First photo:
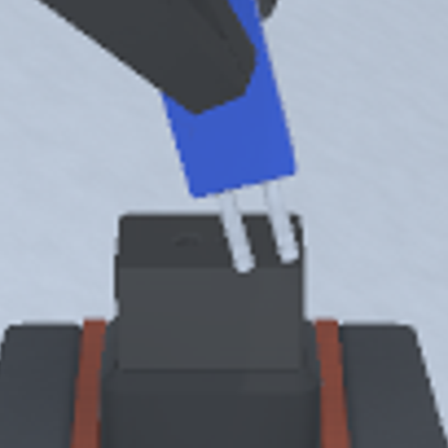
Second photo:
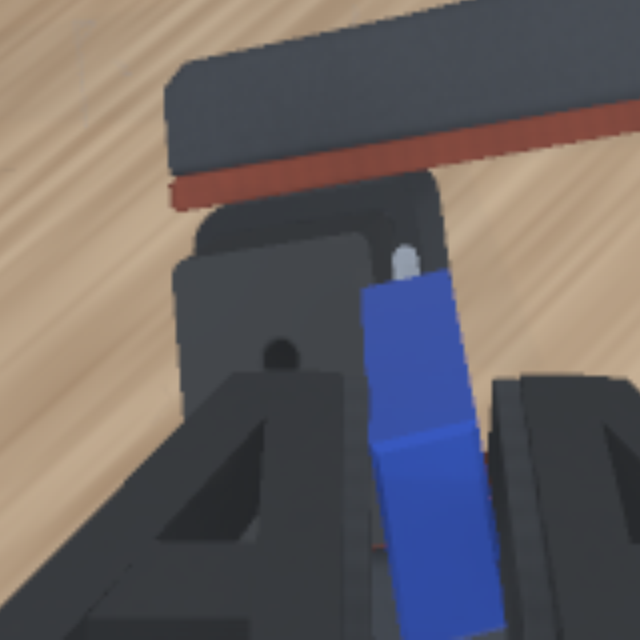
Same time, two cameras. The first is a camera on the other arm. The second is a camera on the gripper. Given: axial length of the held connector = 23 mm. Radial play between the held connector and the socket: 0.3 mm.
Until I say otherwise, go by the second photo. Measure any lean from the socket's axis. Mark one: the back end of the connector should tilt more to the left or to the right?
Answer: left

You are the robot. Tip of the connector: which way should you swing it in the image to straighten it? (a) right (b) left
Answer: a

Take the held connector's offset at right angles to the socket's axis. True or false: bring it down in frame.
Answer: True

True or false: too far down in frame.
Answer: False

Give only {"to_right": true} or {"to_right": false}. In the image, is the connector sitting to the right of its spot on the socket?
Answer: {"to_right": true}

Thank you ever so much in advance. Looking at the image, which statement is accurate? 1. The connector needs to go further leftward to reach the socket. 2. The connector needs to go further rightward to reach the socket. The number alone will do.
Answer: 1

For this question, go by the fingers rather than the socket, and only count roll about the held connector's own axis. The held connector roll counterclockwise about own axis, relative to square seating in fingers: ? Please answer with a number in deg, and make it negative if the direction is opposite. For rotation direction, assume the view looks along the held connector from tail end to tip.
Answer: 13

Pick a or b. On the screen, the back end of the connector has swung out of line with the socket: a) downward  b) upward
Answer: a

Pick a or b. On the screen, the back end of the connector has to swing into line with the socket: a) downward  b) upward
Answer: b
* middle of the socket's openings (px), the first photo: [210, 239]
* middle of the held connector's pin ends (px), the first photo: [267, 261]
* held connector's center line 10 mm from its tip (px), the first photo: [236, 149]
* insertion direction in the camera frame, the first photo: [0.00, 0.89, 0.45]
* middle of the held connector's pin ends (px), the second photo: [410, 291]
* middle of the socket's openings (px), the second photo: [283, 396]
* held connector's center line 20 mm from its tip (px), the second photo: [435, 495]
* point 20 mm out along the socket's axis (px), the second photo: [187, 514]
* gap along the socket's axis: 1.5 mm
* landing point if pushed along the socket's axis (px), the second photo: [414, 286]
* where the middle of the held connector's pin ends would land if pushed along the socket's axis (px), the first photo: [267, 279]

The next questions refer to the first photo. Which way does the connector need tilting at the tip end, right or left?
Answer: Left
